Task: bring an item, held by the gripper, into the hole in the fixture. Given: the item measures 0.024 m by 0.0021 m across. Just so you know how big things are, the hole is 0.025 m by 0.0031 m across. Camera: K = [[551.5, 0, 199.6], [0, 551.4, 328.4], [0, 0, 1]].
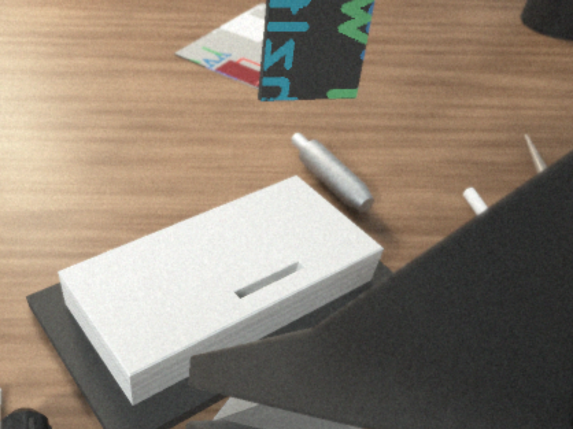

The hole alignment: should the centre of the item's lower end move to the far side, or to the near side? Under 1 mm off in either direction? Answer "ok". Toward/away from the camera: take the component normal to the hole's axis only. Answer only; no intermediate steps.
Near side

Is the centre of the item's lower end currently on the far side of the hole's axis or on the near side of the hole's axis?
Far side

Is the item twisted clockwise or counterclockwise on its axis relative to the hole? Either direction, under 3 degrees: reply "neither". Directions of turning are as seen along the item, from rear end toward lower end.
Clockwise

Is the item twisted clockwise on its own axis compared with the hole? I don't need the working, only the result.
Yes

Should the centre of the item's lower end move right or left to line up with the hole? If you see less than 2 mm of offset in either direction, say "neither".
neither

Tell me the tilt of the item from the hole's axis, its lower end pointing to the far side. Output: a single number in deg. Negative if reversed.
-15

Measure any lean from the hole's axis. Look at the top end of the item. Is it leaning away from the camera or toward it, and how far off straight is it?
Away from the camera, 15 degrees

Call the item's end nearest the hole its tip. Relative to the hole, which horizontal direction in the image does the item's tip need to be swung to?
Left

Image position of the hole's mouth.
[270, 279]

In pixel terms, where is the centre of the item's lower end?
[307, 98]

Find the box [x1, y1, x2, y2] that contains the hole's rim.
[234, 260, 305, 298]

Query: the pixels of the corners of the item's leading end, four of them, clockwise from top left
[257, 99], [352, 96], [356, 98], [260, 101]

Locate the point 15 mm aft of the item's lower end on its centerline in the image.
[317, 26]

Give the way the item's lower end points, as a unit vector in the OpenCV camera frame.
[-0.03, 0.81, 0.59]

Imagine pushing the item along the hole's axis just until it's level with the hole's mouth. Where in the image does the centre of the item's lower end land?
[273, 264]

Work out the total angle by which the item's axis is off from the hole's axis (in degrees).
16 degrees
